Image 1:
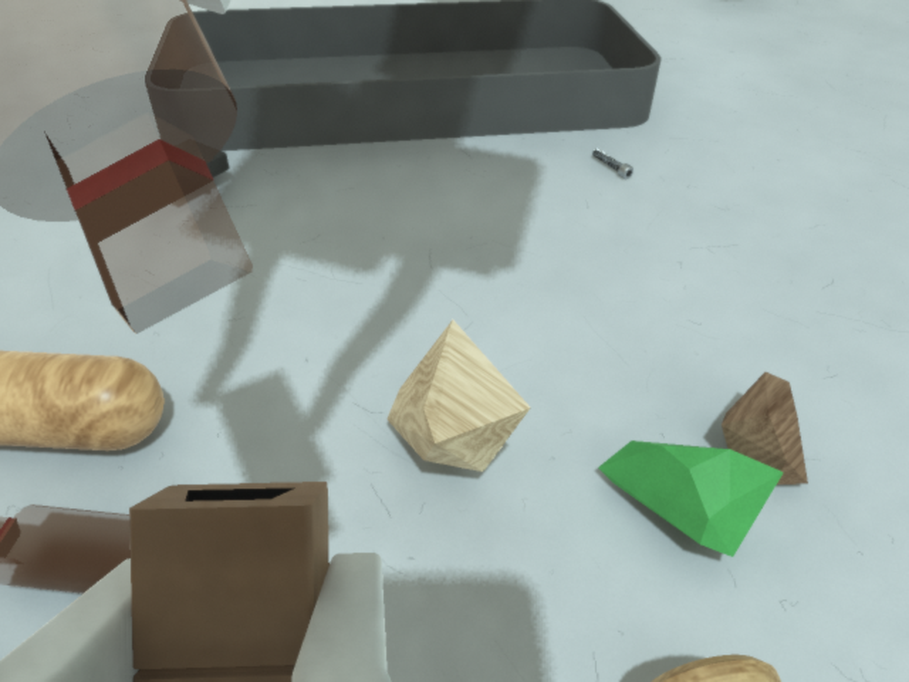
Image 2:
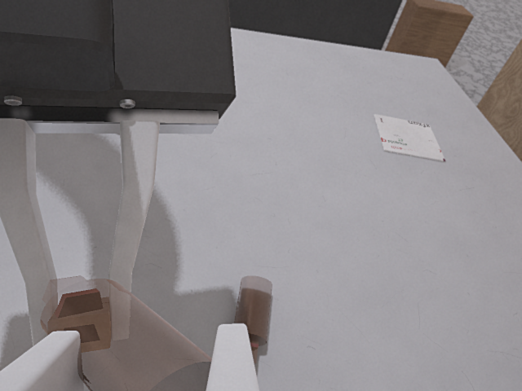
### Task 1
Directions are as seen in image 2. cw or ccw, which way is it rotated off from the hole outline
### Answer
cw
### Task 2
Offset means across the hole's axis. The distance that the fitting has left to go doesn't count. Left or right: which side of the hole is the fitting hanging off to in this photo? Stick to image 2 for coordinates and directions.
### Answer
left
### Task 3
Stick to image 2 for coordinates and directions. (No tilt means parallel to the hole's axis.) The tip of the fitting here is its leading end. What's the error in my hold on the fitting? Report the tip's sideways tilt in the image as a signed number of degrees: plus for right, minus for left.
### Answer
-27°
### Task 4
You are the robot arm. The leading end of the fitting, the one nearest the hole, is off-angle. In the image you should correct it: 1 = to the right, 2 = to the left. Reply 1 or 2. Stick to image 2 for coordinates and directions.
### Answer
1
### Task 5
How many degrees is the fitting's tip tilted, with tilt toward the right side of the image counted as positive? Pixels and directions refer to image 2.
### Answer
-27°
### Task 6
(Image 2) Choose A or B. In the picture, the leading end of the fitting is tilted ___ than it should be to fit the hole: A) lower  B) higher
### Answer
B
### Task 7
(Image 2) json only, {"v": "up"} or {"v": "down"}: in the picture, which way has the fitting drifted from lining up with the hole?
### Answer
{"v": "up"}
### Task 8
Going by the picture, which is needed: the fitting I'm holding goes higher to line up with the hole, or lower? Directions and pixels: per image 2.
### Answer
lower
